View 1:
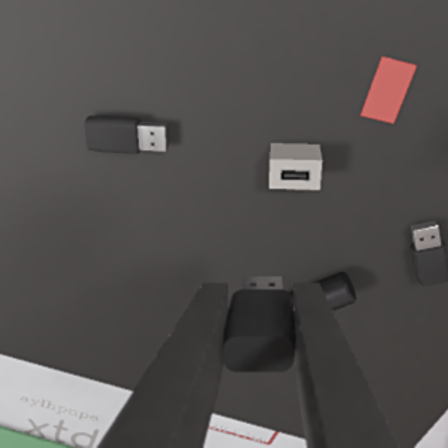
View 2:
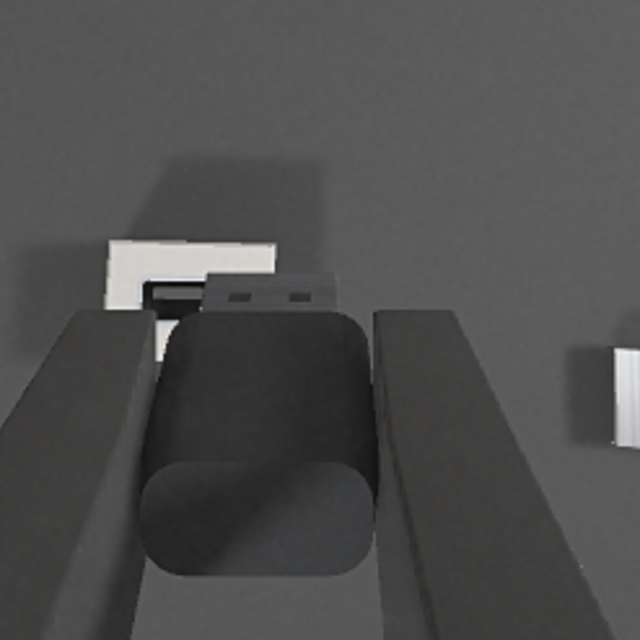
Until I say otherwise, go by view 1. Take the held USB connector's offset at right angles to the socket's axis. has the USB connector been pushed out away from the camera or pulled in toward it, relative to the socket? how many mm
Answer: pushed out away from the camera, 2.3 mm

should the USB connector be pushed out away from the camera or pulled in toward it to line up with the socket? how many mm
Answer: pulled in toward the camera, 2.3 mm

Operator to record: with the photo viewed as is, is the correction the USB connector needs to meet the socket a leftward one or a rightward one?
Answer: Rightward

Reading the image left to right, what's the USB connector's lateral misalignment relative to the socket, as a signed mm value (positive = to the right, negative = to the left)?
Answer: -11.2 mm

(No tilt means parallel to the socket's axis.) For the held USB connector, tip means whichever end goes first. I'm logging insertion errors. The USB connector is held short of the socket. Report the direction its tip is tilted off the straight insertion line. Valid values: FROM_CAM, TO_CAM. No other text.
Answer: FROM_CAM
